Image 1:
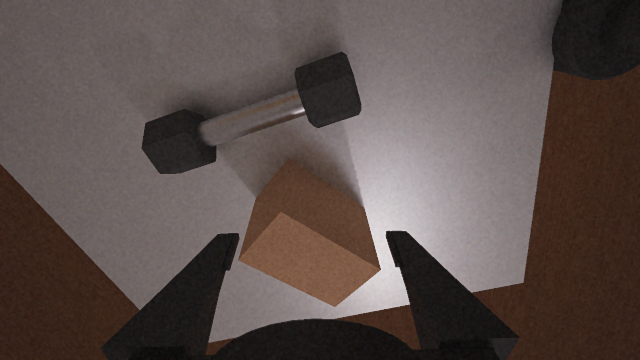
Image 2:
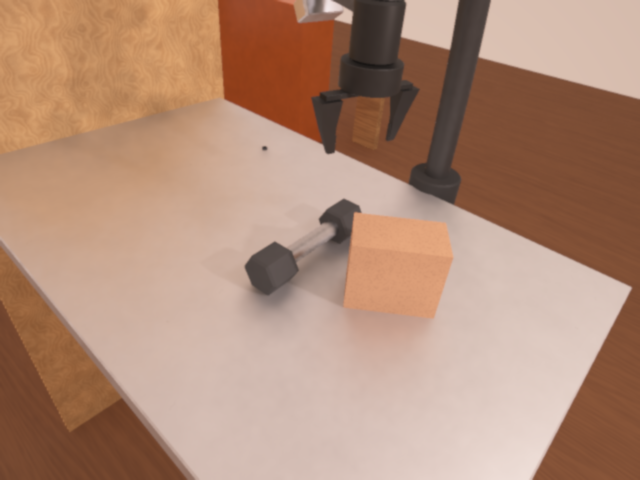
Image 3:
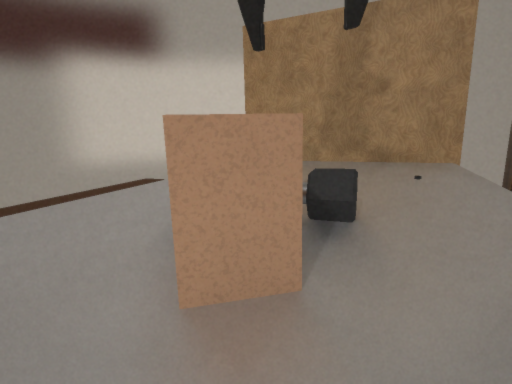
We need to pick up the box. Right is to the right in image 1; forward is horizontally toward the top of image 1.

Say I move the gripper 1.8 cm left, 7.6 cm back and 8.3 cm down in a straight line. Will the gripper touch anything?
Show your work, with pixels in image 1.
Path of the gripper's tip: [312, 234] to [293, 237]
Height above the table: 16.3 cm to 8.0 cm
After 10.5 cm, a finger hits the box at [339, 246].
Answer: Yes
